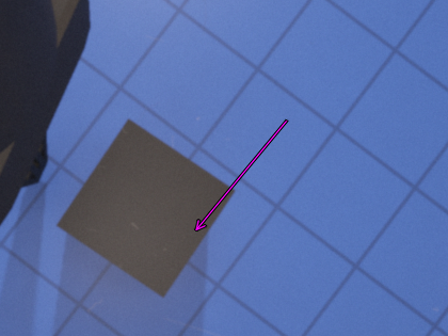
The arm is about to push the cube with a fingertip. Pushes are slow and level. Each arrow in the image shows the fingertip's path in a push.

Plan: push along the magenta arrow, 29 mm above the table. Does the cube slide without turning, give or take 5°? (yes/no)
no
